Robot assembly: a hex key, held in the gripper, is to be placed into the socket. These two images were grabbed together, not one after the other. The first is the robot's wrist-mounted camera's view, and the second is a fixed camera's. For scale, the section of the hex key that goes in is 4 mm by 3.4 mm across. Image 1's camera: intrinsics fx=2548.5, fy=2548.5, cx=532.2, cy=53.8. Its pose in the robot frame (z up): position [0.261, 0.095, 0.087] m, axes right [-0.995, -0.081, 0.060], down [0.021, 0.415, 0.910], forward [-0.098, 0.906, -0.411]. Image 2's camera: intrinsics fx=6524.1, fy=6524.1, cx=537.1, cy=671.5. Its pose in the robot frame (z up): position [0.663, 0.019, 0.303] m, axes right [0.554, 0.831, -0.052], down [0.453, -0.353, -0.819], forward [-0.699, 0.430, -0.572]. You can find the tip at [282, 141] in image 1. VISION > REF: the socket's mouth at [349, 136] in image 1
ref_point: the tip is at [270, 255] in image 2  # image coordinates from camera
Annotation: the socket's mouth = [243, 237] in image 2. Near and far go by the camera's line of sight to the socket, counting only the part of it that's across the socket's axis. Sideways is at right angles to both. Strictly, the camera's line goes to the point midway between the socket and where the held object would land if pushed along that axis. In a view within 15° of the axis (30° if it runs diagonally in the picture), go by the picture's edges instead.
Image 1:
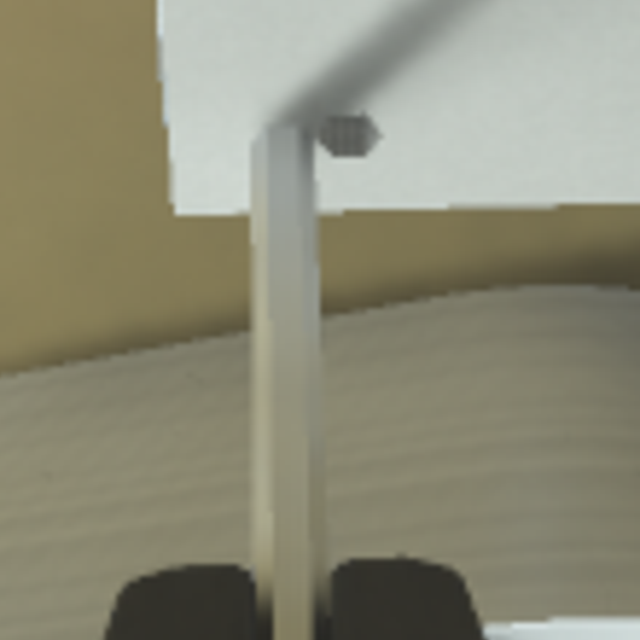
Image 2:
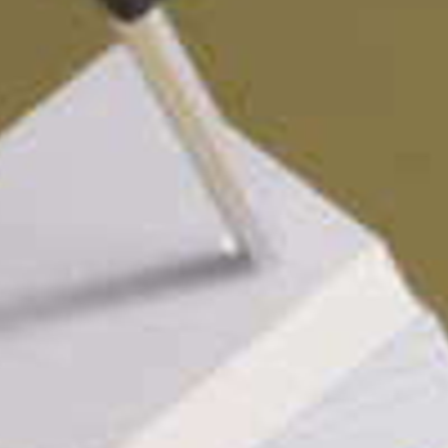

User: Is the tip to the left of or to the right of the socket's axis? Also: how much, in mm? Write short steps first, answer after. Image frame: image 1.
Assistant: Tip at [282, 141], socket at [349, 136]
Gap along the axis ≈ 0.1 mm
Pushed straight in, it lands at [282, 139]
Its miss has a component of 66.8 px to the left
Scale that way ≈ 16.04 px/mm
Offset = 66.8 / 16.04 = 4.2 mm
Answer: left, 4.2 mm
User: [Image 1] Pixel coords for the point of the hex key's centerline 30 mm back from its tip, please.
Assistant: [291, 540]
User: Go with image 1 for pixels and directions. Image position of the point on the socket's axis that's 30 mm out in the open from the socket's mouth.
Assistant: [368, 533]
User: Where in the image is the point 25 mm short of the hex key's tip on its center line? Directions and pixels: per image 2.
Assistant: [150, 42]
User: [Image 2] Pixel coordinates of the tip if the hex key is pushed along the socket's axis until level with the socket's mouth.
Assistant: [271, 256]
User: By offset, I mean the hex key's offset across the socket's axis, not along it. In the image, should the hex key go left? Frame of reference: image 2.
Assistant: Yes
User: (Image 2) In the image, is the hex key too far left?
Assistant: No
